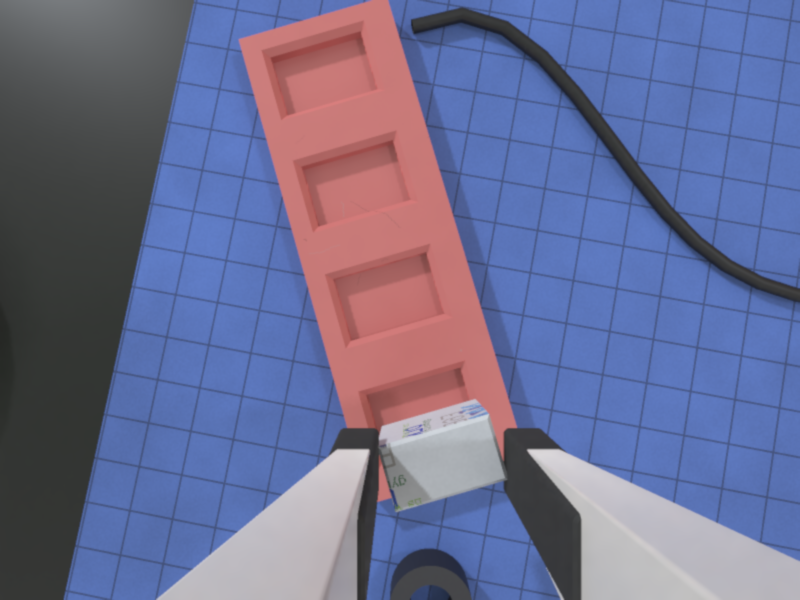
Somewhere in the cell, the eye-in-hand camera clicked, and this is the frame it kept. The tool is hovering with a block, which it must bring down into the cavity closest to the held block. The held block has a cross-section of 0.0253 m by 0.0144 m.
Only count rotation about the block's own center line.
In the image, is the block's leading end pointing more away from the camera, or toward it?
Away

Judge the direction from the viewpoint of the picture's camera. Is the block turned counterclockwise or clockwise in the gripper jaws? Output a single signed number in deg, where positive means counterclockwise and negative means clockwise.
+16

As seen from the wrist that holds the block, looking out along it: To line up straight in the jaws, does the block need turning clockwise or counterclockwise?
Clockwise
